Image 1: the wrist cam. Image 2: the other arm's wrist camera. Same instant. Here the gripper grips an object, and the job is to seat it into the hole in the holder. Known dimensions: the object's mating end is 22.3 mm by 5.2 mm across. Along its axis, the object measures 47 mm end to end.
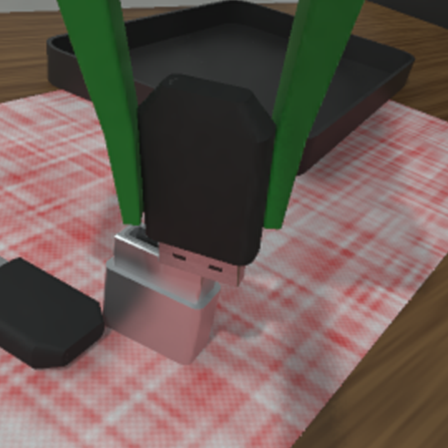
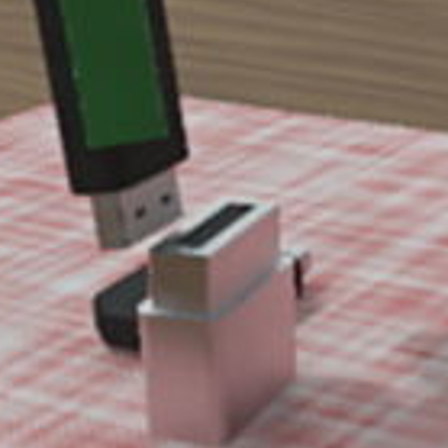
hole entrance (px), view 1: (167, 245)
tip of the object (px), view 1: (201, 269)
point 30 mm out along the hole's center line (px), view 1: (183, 140)
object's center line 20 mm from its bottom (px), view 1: (202, 204)
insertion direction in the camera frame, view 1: [-0.16, 0.73, 0.67]
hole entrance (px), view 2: (215, 224)
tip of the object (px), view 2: (143, 234)
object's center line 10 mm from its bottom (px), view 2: (131, 171)
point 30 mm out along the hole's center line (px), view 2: (205, 41)
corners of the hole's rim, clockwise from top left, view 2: (167, 245), (229, 201), (260, 205), (200, 249)
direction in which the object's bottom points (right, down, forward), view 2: [0.15, 0.94, 0.30]
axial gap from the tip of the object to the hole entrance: 2.1 mm
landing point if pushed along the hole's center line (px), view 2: (144, 246)
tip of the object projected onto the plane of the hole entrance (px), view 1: (199, 275)
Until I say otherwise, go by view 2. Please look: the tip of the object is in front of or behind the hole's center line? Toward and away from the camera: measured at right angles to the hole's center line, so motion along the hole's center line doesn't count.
in front
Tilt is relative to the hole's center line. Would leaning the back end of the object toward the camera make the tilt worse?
No
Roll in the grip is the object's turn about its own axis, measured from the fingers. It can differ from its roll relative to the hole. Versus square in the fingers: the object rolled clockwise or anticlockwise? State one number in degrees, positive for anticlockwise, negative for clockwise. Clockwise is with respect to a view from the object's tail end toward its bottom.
-23
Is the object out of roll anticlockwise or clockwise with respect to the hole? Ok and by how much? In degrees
4° anticlockwise
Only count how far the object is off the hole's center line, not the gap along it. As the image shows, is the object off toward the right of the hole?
No
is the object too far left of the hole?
yes
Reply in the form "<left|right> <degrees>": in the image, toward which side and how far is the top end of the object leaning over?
left 6
